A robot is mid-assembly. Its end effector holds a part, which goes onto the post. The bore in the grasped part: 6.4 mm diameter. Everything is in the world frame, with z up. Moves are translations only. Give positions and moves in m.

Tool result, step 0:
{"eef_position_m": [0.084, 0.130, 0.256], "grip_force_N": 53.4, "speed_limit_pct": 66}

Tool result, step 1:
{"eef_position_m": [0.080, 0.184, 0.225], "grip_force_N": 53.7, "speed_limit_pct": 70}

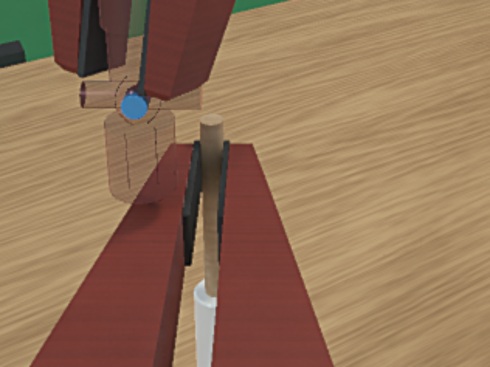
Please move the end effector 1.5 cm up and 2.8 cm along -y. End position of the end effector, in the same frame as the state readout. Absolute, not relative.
[0.080, 0.156, 0.240]
